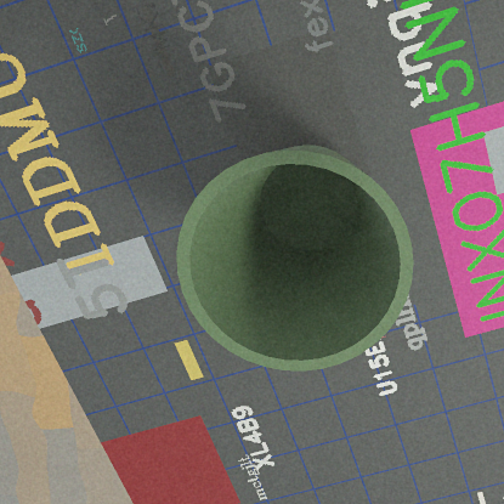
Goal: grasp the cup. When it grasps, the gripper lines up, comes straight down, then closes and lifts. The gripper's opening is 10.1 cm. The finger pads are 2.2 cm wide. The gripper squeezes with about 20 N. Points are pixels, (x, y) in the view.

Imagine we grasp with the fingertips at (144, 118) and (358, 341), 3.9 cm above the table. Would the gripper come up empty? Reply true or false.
false
